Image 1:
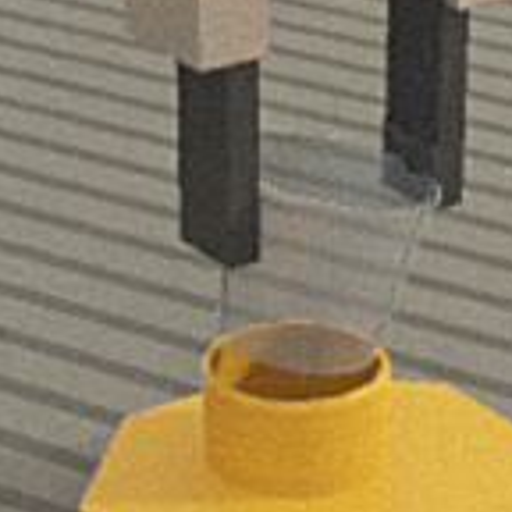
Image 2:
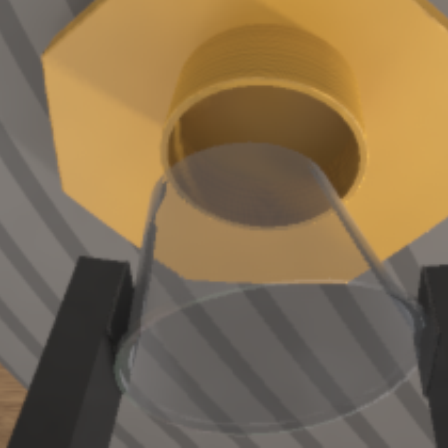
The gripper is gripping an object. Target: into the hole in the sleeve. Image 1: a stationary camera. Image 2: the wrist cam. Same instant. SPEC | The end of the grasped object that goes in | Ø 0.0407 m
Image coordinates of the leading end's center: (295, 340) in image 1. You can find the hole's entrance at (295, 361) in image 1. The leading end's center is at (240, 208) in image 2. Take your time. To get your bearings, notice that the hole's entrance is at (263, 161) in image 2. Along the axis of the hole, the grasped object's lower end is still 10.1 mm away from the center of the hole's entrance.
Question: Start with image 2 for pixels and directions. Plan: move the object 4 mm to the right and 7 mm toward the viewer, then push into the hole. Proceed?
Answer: No. Tilt the object's back end 11 deg to the left, pivoting on its leading end. Then make that move, and push it straight in.

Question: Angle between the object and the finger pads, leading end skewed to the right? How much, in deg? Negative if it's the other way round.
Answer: -11
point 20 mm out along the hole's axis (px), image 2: (259, 216)
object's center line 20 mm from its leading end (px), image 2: (254, 270)
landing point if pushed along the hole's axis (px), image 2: (243, 181)
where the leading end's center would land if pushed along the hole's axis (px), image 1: (295, 375)

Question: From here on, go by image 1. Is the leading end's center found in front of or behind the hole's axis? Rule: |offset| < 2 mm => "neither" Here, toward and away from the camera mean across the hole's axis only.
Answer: in front
